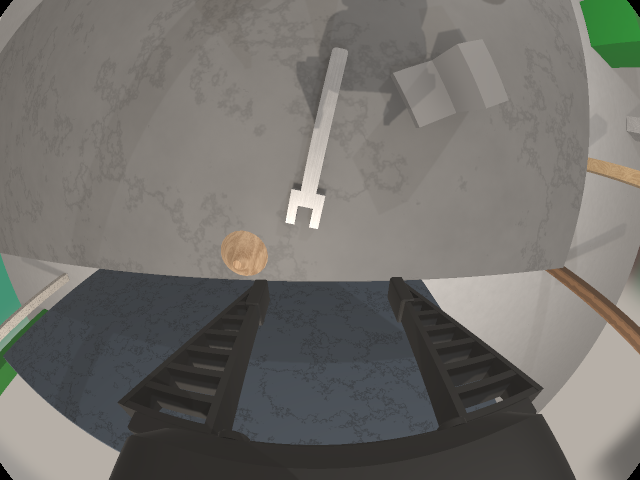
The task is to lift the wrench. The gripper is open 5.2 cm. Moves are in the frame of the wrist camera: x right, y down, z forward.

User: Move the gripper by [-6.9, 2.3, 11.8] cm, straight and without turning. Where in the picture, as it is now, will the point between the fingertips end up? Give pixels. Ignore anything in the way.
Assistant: [251, 287]

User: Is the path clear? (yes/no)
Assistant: yes

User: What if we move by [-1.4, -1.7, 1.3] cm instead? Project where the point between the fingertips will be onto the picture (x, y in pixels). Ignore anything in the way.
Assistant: [298, 248]

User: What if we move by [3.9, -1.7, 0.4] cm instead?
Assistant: [412, 250]

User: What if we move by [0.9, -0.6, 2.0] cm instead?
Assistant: [345, 269]

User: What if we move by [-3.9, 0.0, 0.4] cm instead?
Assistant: [243, 286]
